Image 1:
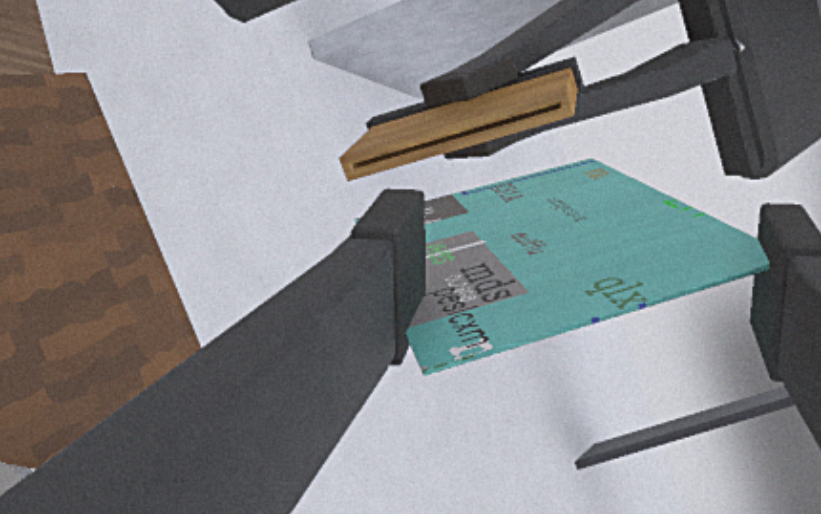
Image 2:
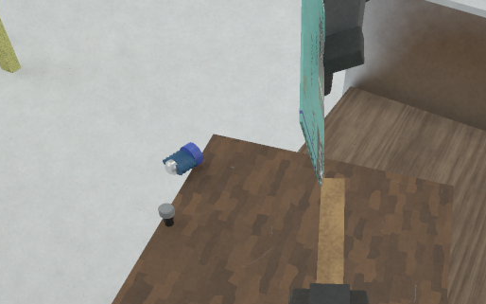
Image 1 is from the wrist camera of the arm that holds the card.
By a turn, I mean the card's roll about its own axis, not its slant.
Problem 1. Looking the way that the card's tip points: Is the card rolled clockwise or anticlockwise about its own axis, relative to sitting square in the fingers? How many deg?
anticlockwise, 13°
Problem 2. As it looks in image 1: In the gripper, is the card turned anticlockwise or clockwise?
anticlockwise
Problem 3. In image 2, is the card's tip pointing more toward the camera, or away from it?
toward
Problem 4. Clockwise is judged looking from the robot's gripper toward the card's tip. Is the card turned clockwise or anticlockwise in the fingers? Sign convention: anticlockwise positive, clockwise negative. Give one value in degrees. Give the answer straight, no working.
13
